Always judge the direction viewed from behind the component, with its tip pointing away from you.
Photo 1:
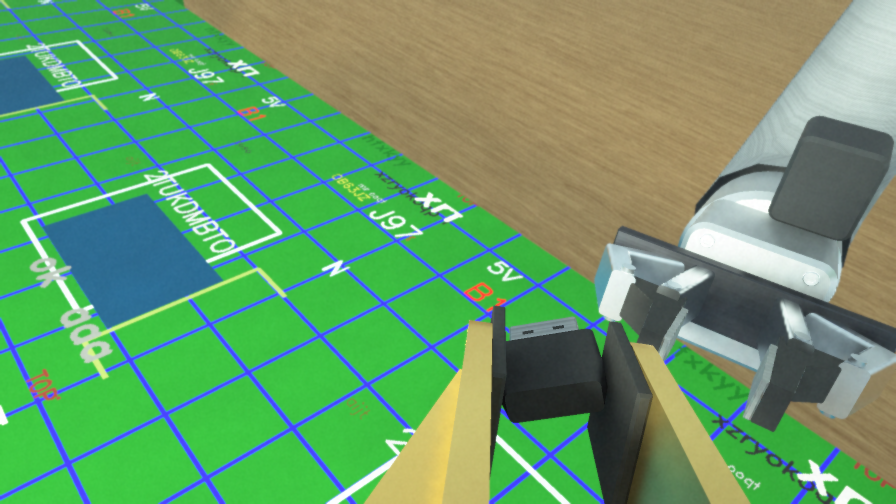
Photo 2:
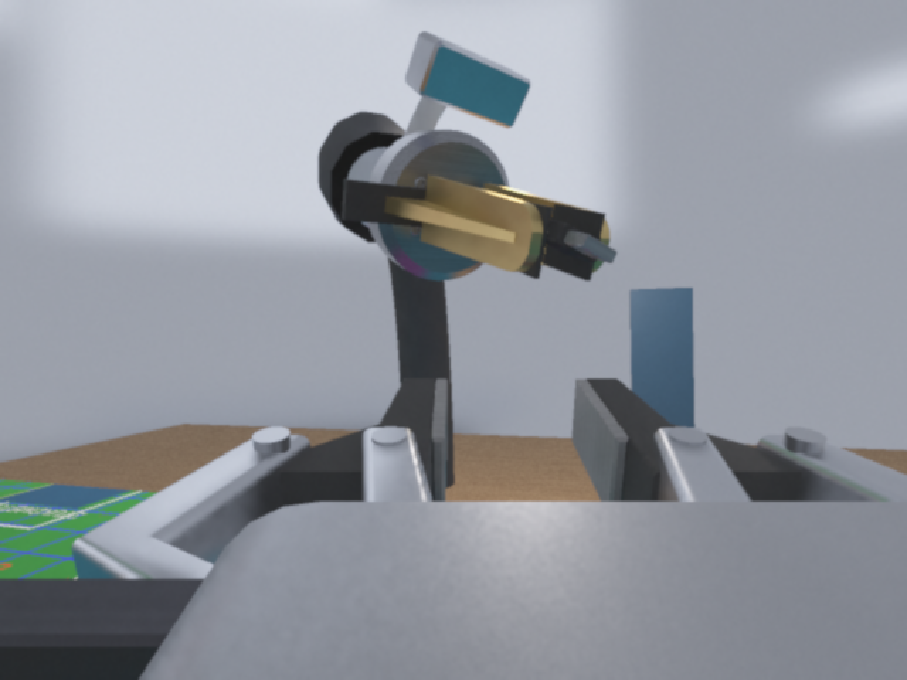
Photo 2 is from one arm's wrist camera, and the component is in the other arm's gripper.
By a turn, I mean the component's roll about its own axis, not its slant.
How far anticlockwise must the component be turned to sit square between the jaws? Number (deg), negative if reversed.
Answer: -19

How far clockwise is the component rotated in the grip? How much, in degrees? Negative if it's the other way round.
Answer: -19
